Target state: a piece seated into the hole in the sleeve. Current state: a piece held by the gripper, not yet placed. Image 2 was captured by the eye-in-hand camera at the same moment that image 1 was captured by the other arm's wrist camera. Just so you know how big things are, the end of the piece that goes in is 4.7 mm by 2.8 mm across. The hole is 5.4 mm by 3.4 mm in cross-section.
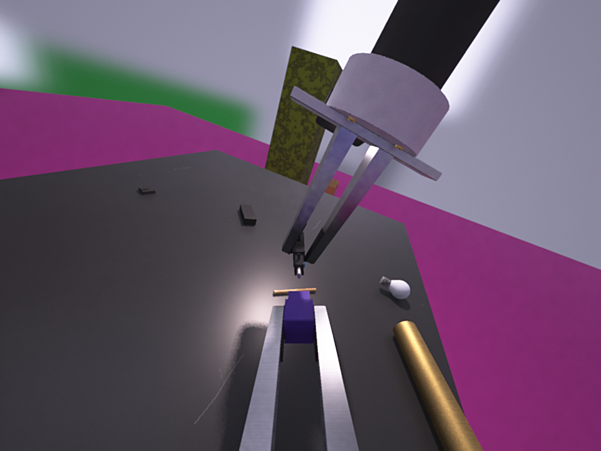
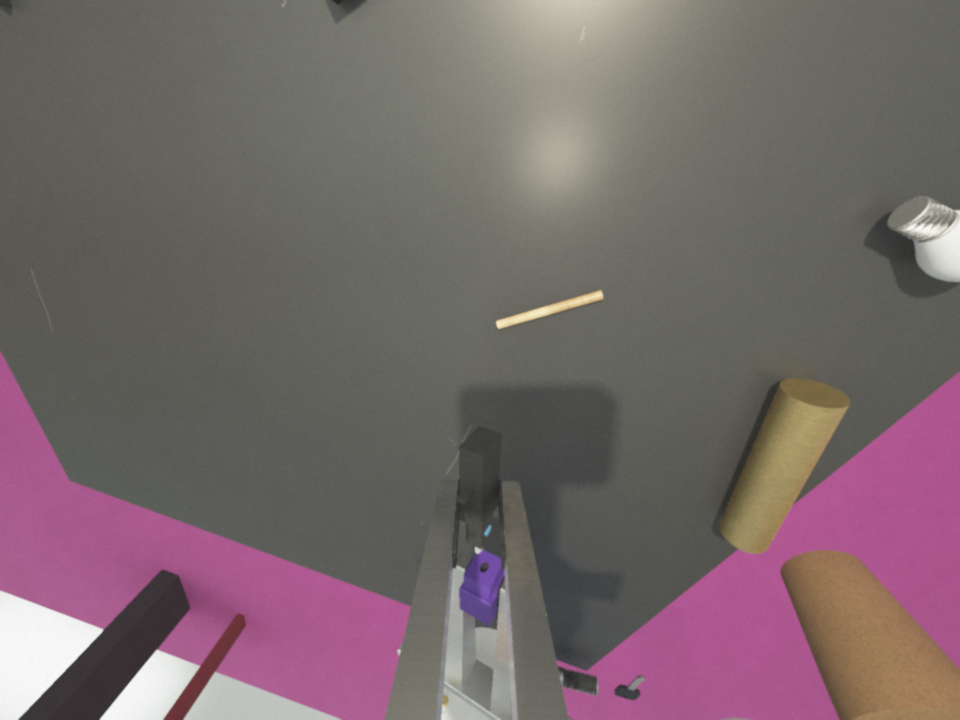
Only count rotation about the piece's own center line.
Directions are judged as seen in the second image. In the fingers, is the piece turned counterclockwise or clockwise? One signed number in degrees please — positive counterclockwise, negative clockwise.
-28
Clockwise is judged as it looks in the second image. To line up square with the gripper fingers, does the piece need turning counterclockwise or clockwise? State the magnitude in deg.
Counterclockwise, 28 degrees
